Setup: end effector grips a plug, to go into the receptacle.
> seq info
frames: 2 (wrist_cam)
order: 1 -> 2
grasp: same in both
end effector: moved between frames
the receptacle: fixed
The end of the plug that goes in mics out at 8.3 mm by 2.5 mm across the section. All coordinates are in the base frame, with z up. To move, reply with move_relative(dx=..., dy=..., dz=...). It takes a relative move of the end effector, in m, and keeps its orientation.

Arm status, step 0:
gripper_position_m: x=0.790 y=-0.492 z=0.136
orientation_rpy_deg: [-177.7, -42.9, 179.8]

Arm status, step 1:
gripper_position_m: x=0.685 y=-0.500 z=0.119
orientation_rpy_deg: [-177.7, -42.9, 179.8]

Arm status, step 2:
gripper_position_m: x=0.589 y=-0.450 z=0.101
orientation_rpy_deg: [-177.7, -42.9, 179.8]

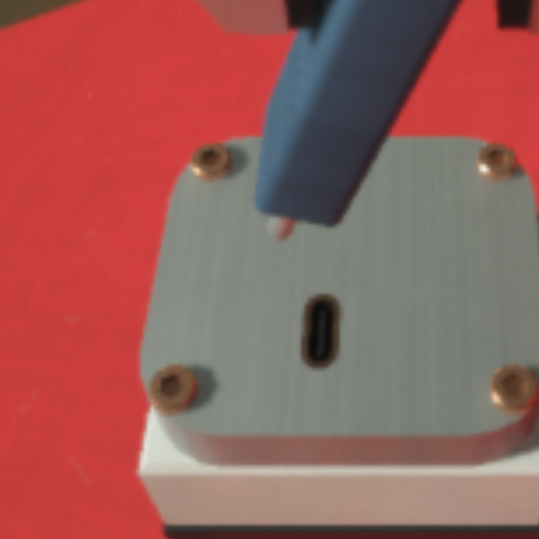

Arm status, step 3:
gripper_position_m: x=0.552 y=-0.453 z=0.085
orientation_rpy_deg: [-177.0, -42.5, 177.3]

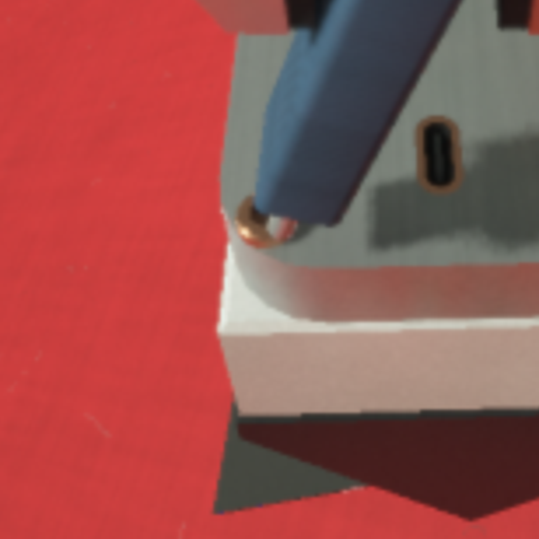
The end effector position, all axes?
x=0.552 y=-0.453 z=0.085
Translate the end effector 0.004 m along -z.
move_relative(dx=0.000, dy=0.000, dz=-0.004)
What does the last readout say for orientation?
[-177.0, -42.5, 177.3]
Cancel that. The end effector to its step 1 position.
move_relative(dx=0.133, dy=-0.047, dz=0.034)
